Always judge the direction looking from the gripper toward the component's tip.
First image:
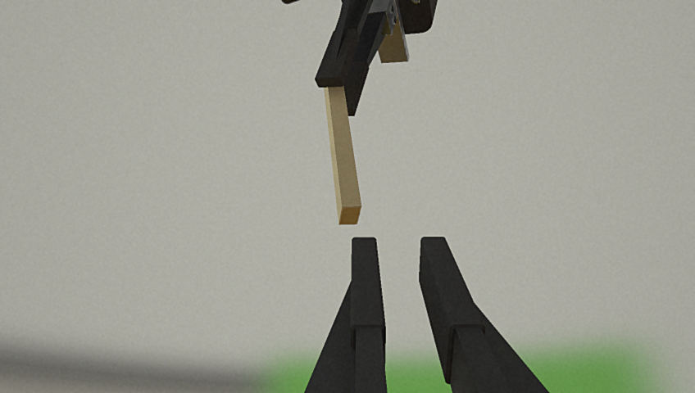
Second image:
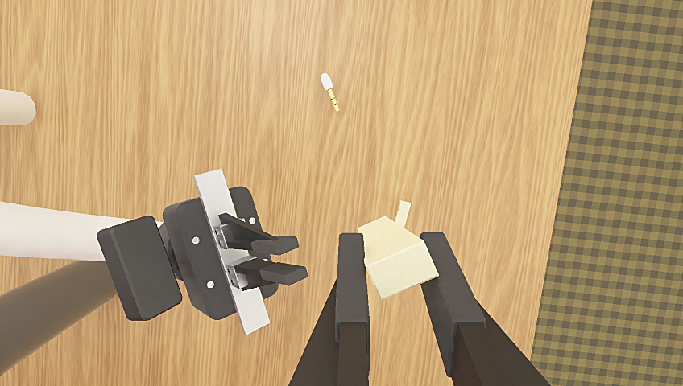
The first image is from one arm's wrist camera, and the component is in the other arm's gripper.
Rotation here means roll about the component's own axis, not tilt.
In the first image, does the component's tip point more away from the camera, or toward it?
toward
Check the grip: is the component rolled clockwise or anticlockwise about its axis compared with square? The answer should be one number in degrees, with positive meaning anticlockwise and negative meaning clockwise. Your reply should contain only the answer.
+23
